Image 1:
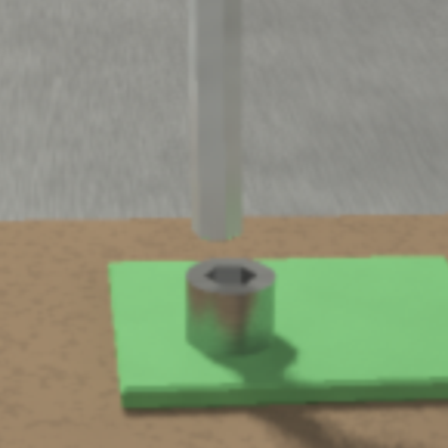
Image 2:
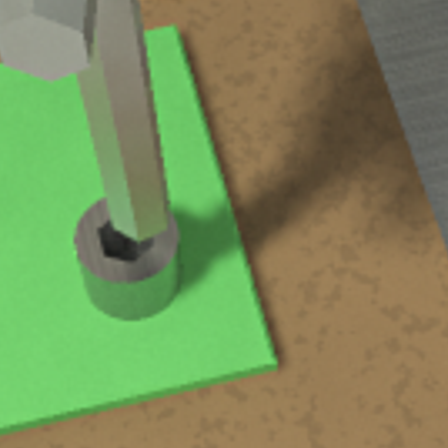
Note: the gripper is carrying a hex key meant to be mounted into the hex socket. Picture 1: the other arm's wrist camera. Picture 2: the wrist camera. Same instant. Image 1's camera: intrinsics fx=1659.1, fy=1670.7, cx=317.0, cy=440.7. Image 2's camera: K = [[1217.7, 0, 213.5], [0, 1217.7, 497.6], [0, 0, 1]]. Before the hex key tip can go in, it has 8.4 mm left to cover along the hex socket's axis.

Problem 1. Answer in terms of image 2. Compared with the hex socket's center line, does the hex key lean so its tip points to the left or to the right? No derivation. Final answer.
right
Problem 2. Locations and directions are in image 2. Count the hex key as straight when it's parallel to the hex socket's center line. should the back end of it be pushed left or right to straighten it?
right
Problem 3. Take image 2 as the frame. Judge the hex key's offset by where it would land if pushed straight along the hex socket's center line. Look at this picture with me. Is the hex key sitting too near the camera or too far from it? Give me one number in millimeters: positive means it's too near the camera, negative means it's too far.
+2.4 mm
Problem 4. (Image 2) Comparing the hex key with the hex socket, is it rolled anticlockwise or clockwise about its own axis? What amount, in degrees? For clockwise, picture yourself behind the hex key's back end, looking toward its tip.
clockwise, 17.7 degrees
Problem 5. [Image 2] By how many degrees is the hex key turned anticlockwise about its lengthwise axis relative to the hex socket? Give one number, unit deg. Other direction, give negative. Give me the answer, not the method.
-17.7
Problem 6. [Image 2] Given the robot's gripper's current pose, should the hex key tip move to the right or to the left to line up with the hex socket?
left
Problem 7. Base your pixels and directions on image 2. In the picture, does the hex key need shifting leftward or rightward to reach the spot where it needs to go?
It needs shifting leftward.
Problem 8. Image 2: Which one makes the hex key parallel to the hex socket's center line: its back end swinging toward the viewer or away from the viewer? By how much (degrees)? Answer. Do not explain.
away, 1.3 degrees
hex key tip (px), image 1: [217, 233]
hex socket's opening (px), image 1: [230, 275]
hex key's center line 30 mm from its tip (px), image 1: [215, 49]
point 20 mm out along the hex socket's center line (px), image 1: [232, 160]
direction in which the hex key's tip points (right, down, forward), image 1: [-0.02, 0.89, 0.46]
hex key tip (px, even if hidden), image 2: [141, 216]
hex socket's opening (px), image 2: [126, 237]
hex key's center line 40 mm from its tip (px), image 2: [103, 17]
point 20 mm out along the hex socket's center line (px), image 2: [112, 154]
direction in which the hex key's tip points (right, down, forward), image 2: [0.05, 0.31, 0.95]
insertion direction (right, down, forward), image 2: [0.02, 0.33, 0.94]
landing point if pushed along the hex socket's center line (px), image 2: [146, 248]
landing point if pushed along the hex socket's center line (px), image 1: [216, 281]
